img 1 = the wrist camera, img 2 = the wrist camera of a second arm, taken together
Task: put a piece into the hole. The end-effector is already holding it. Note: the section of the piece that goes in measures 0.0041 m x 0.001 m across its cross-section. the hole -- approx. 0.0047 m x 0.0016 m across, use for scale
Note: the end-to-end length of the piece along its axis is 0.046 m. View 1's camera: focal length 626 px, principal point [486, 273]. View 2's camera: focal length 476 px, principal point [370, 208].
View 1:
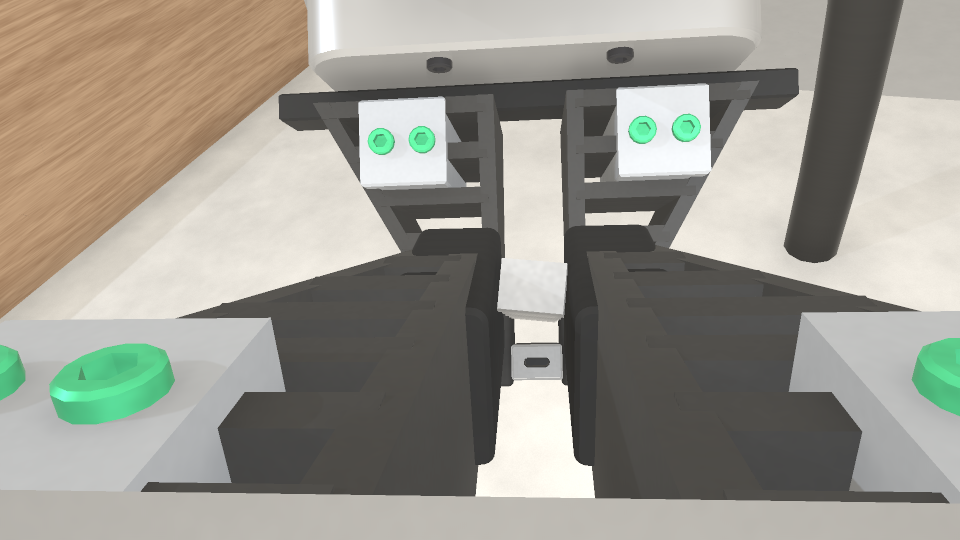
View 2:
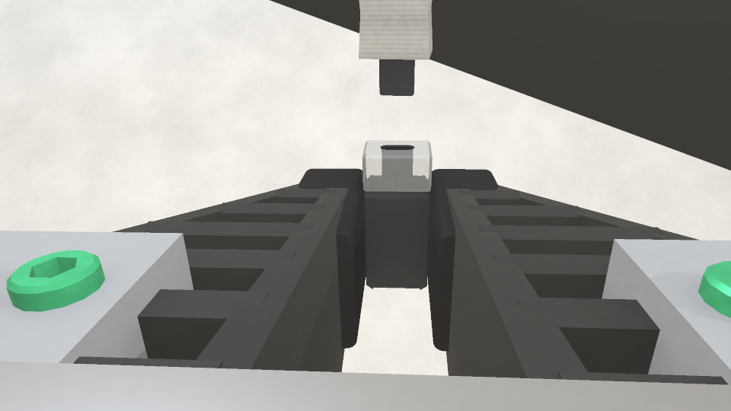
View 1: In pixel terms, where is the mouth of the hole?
[536, 362]

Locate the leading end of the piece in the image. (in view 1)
[535, 304]

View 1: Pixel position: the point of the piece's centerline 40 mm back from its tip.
[532, 289]

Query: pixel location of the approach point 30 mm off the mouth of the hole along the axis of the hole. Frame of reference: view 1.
[536, 372]

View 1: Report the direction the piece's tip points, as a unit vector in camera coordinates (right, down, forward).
[0.08, 0.09, 0.99]

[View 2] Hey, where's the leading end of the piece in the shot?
[396, 94]

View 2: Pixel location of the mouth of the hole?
[397, 147]

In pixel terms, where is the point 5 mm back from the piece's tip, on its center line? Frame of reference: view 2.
[396, 50]

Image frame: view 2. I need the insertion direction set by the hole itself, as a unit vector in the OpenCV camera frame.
[0.02, 0.88, 0.47]

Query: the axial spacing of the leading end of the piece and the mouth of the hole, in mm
10.6 mm

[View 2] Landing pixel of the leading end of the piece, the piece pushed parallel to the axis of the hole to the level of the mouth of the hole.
[396, 177]

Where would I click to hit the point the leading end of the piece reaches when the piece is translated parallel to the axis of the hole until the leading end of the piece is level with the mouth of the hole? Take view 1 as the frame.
[535, 306]

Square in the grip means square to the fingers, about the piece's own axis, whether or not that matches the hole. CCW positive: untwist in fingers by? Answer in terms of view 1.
+5.8°

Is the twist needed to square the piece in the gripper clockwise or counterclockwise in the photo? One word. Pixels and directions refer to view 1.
counterclockwise

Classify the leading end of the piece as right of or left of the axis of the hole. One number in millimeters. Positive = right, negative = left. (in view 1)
-0.2

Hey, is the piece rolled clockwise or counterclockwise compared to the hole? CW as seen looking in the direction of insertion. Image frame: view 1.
clockwise

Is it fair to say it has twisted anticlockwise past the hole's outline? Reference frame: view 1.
No

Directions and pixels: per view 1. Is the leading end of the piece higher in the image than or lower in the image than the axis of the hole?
higher
